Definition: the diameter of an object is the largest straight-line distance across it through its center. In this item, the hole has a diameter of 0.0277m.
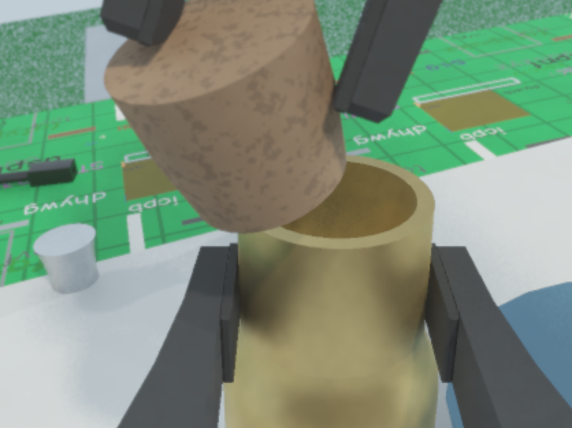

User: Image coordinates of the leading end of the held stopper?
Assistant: [270, 175]
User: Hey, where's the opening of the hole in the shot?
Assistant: [335, 195]
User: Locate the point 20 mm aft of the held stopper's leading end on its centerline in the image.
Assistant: [217, 60]
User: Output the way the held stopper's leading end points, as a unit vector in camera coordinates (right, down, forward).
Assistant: [0.32, 0.77, 0.55]
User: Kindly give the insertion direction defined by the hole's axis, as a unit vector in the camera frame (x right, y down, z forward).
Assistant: [0.00, 0.92, 0.40]
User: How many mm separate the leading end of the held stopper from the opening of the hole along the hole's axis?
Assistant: 12.0 mm
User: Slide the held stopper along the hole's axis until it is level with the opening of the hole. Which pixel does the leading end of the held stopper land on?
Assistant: [270, 247]
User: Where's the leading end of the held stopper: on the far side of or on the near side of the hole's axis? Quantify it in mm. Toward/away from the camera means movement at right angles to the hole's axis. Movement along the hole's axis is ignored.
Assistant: Near side, 16.7 mm
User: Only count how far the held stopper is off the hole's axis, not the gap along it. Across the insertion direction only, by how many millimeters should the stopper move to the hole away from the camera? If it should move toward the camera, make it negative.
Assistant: +16.7 mm
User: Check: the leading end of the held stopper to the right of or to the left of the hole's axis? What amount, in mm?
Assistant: Left, 10.1 mm
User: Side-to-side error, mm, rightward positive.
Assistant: -10.1 mm
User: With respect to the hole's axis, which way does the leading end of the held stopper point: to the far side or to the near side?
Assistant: Far side
